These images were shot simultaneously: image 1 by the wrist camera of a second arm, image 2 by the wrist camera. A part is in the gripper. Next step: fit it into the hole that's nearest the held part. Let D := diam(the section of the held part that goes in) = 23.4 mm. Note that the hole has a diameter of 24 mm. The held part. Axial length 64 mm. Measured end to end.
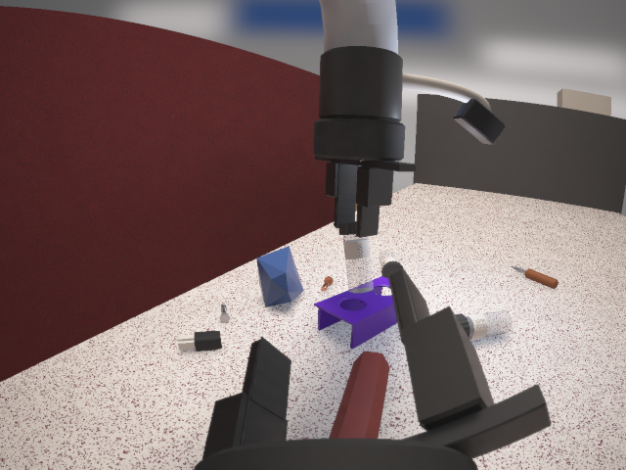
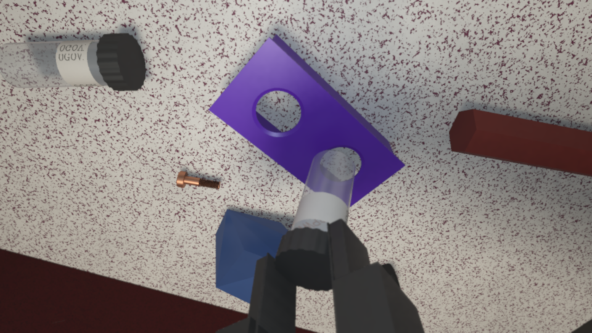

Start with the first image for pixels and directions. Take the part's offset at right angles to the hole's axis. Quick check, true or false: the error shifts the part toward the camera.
False
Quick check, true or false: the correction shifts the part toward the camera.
True
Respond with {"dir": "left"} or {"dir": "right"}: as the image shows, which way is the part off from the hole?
{"dir": "right"}
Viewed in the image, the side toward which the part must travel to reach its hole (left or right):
Left
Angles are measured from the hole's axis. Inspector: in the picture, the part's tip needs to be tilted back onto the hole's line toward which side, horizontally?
Left
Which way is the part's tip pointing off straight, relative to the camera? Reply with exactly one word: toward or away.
toward
